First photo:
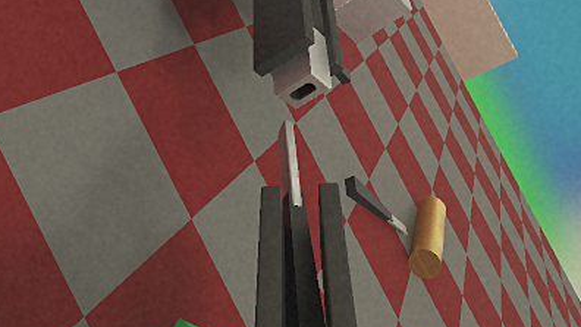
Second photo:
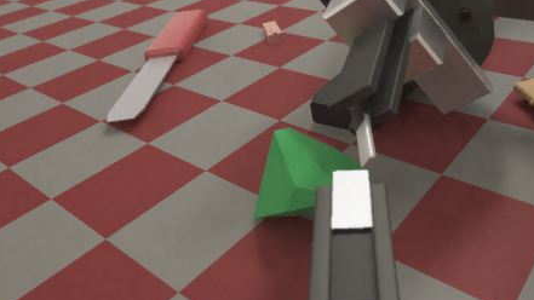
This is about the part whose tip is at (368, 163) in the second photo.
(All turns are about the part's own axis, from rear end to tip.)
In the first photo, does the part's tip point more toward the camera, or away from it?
Away
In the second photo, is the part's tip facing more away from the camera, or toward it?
Toward
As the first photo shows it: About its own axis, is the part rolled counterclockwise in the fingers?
No
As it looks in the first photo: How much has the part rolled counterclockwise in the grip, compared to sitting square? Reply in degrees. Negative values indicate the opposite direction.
-20
